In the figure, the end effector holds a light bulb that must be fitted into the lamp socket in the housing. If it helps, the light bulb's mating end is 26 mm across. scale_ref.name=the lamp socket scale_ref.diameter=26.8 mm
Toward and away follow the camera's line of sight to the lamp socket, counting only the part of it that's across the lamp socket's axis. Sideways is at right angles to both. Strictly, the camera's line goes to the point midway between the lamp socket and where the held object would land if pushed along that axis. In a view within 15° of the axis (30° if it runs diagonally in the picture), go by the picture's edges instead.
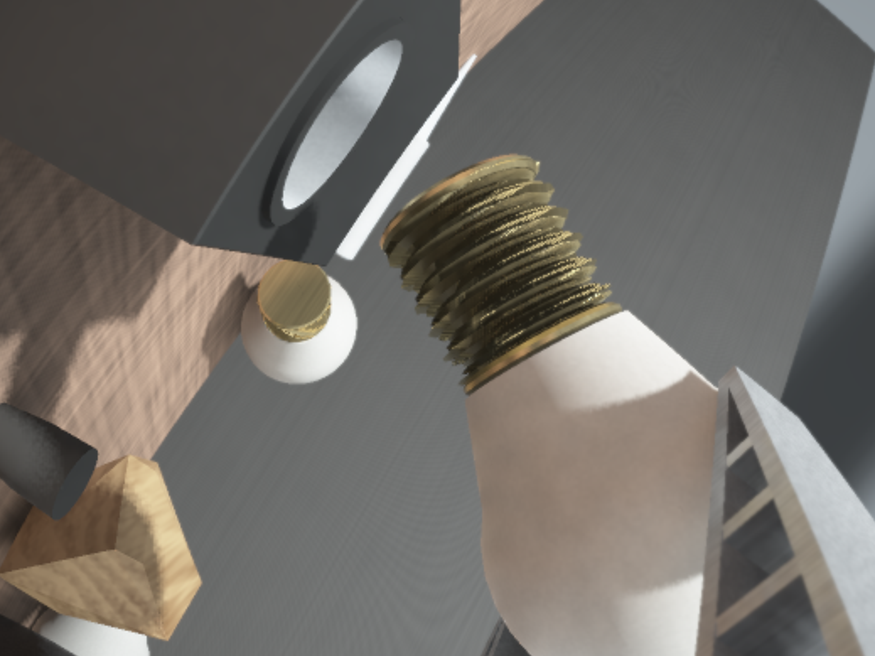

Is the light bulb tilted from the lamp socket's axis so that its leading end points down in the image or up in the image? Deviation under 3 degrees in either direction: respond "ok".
Up

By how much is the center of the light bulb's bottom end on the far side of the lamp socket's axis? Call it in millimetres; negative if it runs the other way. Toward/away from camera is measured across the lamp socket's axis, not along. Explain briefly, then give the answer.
Leading end at (456, 201), lamp socket at (343, 124)
Gap along the axis ≈ 17.8 mm
Pushed straight in, it lands at (352, 137)
Its miss has a component of 14.6 px away from the camera
Scale that way ≈ 1.58 px/mm
Offset = 14.6 / 1.58 = 9.2 mm
Answer: +9.2

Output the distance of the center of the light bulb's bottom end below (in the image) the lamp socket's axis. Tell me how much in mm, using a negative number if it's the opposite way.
+0.9
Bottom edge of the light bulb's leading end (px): (388, 244)
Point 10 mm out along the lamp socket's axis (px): (406, 162)
